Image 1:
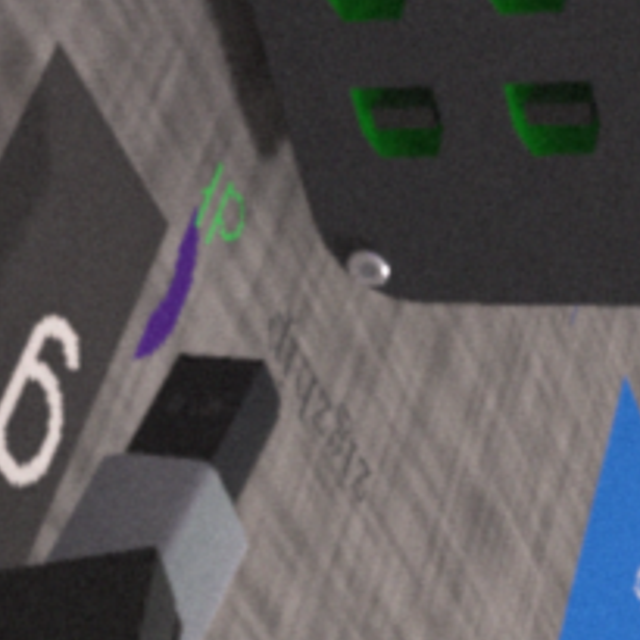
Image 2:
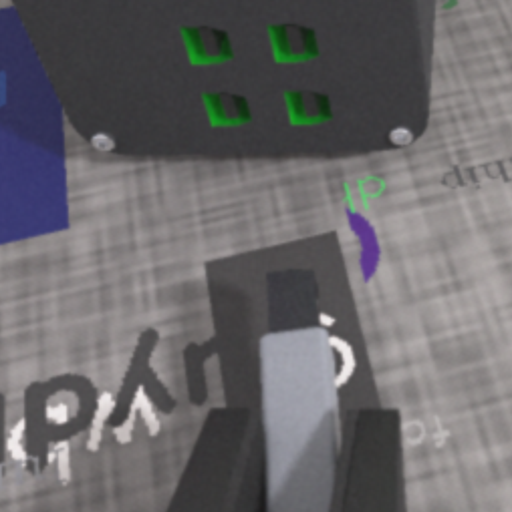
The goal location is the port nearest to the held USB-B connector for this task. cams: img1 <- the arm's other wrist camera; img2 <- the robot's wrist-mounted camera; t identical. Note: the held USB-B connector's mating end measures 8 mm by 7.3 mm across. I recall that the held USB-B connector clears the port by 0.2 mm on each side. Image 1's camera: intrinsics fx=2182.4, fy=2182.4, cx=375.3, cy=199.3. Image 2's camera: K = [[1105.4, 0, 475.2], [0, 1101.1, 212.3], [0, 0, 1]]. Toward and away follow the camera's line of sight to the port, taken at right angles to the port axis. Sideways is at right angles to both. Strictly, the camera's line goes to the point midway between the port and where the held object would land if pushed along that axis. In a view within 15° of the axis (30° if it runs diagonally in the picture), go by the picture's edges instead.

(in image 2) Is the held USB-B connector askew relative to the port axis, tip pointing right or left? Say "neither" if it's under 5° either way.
Left
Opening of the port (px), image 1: (400, 122)
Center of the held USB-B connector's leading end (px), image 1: (236, 384)
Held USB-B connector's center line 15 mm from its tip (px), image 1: (162, 526)
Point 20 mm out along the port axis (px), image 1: (322, 240)
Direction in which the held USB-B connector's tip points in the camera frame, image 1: [0.34, -0.67, 0.66]
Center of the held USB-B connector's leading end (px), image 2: (293, 282)
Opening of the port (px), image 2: (309, 107)
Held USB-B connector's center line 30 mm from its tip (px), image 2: (304, 453)
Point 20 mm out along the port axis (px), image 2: (296, 191)
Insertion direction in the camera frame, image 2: [0.02, -0.77, 0.63]
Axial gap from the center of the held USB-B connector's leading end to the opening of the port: 39 mm
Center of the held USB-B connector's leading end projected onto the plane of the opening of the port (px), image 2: (319, 110)
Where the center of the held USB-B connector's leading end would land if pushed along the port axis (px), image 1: (398, 138)
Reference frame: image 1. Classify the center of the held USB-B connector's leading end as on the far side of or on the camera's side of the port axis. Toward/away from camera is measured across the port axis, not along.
Far side
